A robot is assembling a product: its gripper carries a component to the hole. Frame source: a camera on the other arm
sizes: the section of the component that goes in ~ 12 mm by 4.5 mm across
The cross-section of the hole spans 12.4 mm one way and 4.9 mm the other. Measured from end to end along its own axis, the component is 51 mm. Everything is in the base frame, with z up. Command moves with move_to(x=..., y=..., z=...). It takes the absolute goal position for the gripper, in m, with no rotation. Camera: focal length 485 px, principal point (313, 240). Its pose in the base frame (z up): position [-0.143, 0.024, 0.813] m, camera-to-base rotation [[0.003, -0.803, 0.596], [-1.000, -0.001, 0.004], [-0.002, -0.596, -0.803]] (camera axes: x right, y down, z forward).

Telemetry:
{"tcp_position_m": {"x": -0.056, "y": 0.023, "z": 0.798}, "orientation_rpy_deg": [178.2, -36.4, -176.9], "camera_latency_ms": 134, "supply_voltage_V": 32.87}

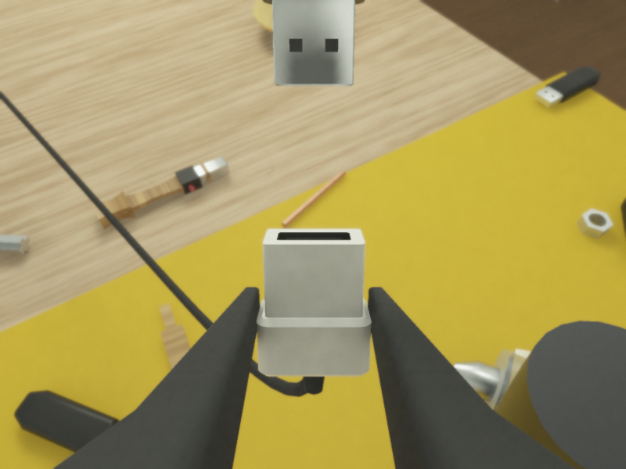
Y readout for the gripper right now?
0.023
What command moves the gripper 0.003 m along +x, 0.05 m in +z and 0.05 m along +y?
move_to(x=-0.053, y=0.073, z=0.848)
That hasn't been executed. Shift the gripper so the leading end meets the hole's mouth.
move_to(x=-0.070, y=0.023, z=0.778)
